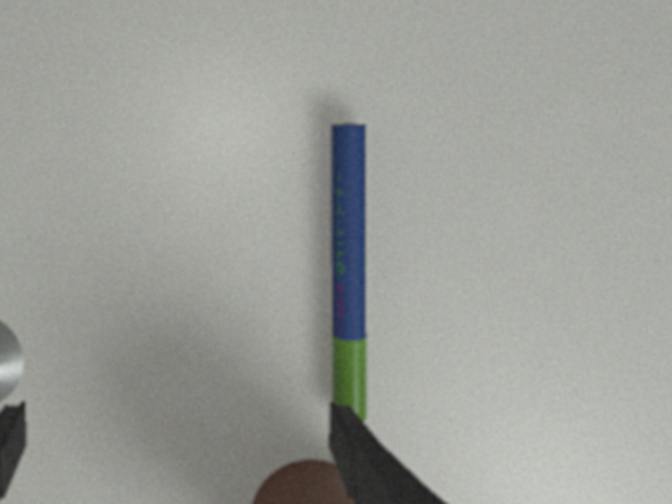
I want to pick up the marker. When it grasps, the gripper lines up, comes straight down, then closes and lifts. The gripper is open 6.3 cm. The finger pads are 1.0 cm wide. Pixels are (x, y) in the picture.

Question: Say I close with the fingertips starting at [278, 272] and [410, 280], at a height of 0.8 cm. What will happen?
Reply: It's held firmly, and lifts cleanly.
